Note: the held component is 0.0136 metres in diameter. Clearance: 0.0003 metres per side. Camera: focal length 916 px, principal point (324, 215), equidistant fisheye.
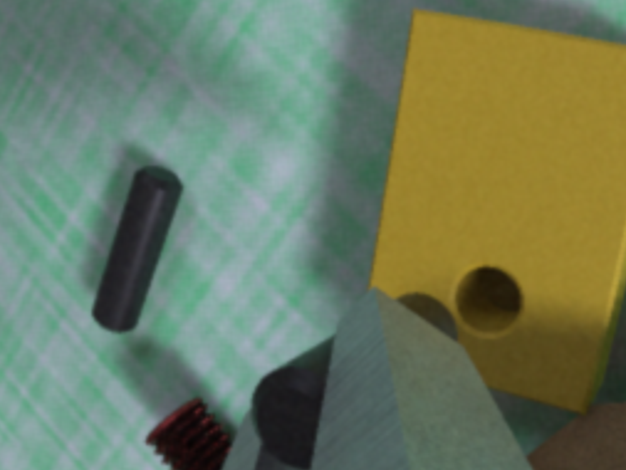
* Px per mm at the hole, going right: 4.7
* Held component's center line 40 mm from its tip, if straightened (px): (315, 406)
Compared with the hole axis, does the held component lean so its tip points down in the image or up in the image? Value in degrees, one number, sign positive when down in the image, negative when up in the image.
0
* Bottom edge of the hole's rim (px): (485, 334)
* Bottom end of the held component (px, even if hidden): (422, 329)
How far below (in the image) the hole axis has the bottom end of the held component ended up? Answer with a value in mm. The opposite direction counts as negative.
-3.8
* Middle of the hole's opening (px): (486, 301)
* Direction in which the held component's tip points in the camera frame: [0.43, -0.14, 0.89]
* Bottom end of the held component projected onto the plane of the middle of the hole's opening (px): (485, 282)
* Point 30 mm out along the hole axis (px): (439, 338)
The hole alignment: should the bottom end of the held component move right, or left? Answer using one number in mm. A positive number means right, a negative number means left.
0.4
